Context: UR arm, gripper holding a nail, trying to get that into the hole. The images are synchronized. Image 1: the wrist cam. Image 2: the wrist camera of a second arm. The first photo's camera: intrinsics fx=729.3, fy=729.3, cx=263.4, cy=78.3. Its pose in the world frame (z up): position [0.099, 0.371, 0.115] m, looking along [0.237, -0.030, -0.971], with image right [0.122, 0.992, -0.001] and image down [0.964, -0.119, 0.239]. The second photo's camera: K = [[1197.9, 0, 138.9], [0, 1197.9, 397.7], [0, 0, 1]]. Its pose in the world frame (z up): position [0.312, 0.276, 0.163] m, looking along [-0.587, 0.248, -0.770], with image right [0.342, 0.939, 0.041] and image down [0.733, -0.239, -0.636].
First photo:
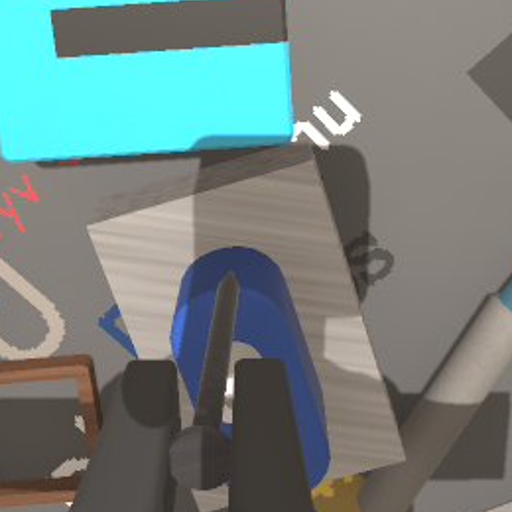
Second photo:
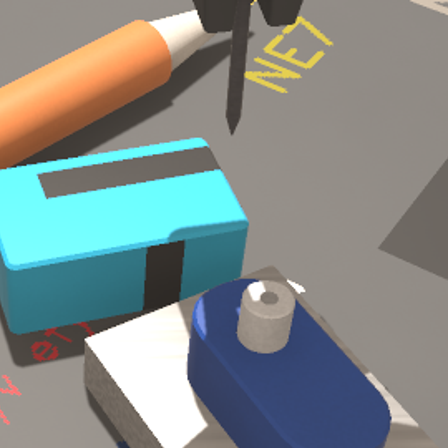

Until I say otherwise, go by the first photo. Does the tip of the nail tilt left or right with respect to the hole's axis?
Right
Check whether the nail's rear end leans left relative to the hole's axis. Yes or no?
Yes
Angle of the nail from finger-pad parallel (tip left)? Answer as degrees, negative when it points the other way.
-2
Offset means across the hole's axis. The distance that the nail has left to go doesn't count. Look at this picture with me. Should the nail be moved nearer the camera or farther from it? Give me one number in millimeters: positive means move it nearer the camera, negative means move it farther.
-31 mm
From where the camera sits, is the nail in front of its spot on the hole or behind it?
in front
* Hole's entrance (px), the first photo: (234, 400)
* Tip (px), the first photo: (231, 271)
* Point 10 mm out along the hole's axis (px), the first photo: (231, 444)
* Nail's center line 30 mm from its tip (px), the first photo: (207, 418)
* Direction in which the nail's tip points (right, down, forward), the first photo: [0.04, -0.24, 0.97]
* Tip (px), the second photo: (231, 134)
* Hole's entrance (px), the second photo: (269, 298)
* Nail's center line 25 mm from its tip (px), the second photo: (241, 18)
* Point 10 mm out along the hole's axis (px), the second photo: (276, 257)
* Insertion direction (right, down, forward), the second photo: [-0.04, 0.64, 0.77]
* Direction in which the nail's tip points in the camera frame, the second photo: [-0.01, 0.63, 0.78]
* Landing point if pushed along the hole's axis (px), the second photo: (225, 186)
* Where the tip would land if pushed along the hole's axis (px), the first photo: (234, 231)
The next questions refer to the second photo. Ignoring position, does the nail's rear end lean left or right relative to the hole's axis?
Left
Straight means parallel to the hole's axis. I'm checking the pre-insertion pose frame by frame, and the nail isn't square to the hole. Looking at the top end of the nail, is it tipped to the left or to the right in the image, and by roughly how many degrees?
To the left, about 2°
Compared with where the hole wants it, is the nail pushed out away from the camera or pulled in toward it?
Pushed out
